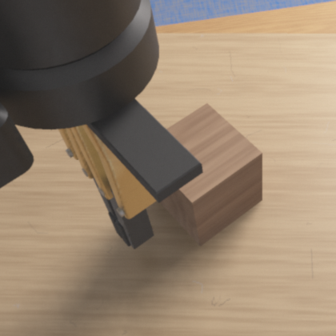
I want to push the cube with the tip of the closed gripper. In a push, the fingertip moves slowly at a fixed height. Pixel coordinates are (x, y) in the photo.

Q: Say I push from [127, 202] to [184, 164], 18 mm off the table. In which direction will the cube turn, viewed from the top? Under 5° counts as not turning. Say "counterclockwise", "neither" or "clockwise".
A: clockwise
